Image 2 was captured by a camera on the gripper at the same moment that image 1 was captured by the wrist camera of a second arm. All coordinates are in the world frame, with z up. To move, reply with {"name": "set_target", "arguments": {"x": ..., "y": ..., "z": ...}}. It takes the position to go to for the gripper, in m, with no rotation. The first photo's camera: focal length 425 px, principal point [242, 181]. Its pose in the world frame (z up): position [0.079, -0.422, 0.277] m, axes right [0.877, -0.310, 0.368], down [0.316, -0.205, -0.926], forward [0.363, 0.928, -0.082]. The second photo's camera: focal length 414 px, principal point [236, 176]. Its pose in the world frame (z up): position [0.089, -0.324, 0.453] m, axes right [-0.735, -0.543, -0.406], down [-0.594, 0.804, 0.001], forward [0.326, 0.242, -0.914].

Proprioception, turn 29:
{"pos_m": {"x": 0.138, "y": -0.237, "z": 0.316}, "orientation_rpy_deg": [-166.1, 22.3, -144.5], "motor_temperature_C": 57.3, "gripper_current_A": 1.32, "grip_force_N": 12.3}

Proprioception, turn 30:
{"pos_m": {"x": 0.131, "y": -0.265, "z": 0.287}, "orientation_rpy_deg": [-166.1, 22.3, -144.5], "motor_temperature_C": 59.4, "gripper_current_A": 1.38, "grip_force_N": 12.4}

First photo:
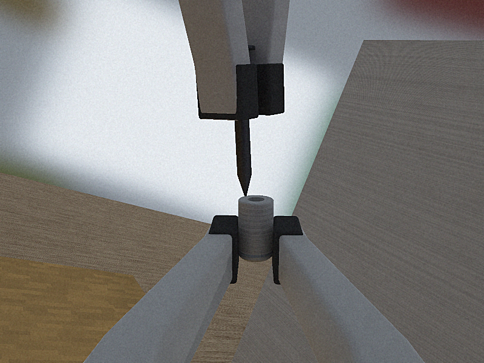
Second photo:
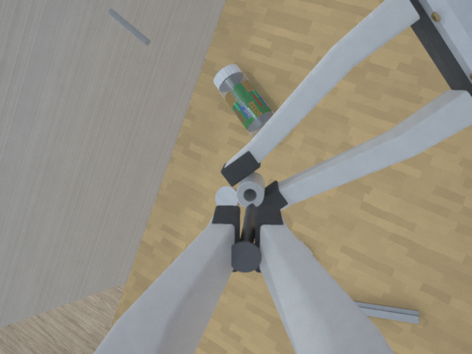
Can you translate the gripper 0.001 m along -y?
{"name": "set_target", "arguments": {"x": 0.131, "y": -0.266, "z": 0.287}}
